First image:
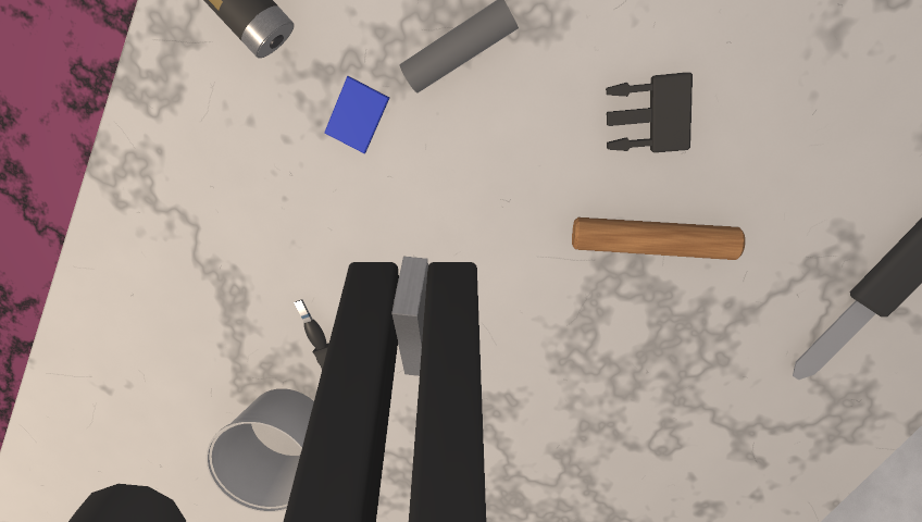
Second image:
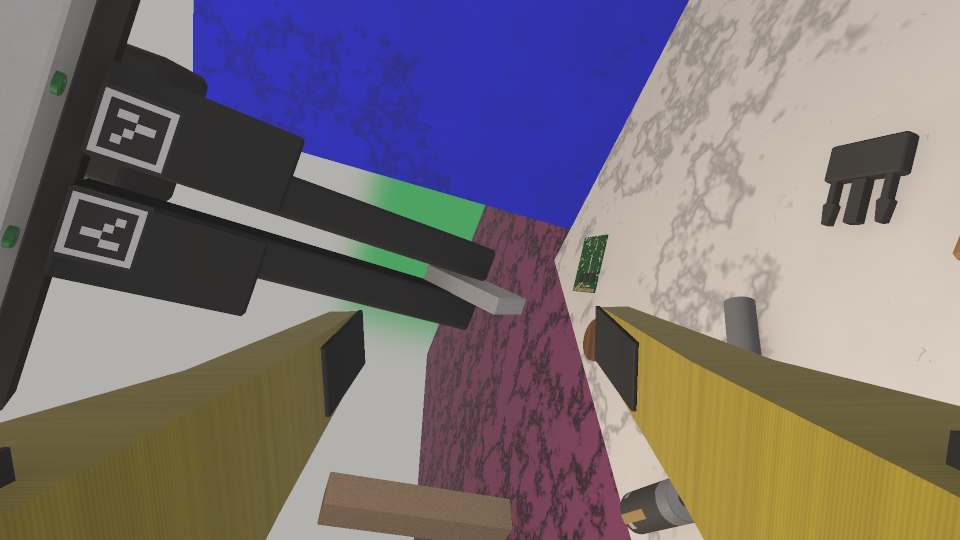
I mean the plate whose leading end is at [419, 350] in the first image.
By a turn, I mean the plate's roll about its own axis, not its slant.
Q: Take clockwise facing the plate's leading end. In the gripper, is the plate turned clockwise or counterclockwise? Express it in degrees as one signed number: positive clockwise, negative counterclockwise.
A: -6.7
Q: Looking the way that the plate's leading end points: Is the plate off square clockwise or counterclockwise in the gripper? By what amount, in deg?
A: 6.7° clockwise
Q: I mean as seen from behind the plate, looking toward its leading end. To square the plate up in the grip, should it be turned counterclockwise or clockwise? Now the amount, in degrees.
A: 6.7° counterclockwise
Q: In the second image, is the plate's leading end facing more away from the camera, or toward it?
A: toward
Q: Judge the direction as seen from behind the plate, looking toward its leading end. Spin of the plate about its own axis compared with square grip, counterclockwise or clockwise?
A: clockwise
